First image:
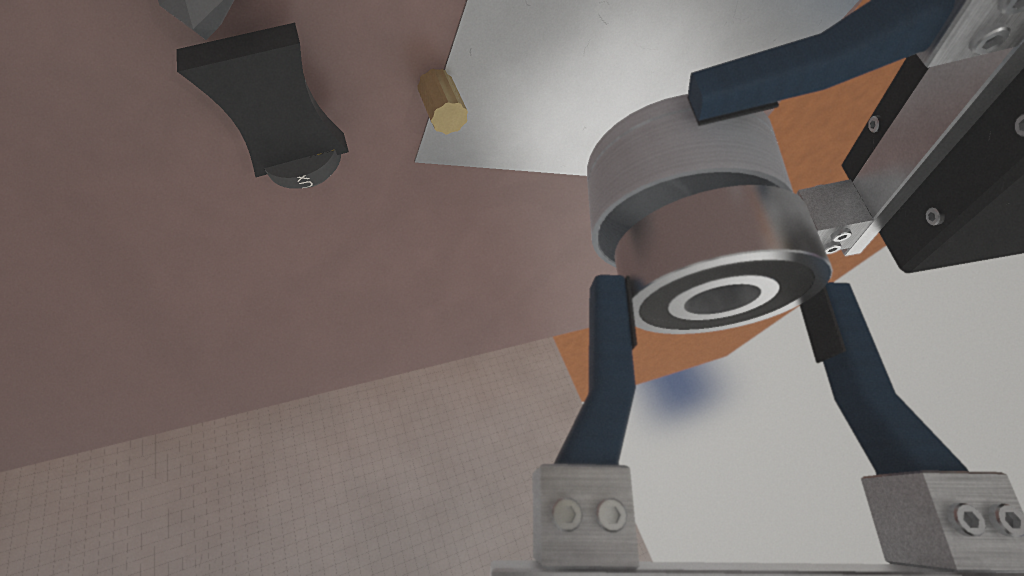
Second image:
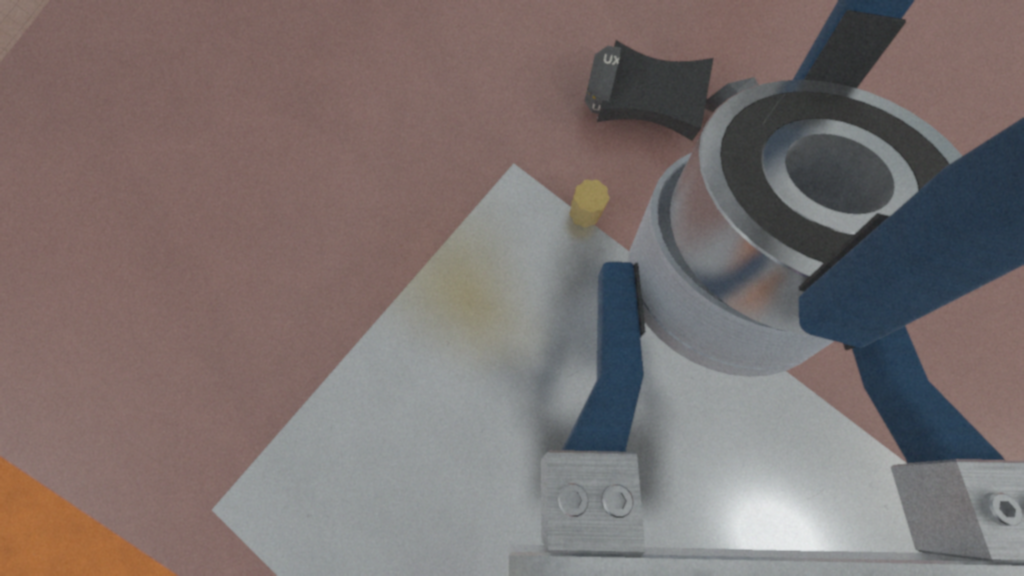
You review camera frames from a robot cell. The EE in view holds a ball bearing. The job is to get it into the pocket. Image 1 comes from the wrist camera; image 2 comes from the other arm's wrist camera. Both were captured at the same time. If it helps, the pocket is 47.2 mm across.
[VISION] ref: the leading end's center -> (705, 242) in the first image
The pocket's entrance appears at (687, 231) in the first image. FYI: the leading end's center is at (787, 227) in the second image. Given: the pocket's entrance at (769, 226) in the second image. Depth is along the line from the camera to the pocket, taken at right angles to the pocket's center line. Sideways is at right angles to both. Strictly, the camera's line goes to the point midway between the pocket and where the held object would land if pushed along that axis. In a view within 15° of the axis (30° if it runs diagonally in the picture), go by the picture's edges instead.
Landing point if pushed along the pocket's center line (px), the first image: (702, 229)
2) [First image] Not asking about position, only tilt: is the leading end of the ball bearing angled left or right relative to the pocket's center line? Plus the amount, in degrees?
3.5° left
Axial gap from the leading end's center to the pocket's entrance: 4.3 mm
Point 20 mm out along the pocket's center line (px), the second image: (825, 154)
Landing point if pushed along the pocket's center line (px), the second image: (776, 240)
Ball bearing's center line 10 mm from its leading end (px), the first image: (715, 276)
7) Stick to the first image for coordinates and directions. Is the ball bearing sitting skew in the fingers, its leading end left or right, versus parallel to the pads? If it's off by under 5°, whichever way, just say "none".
none
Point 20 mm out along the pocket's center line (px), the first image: (700, 299)
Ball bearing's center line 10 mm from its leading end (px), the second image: (816, 195)
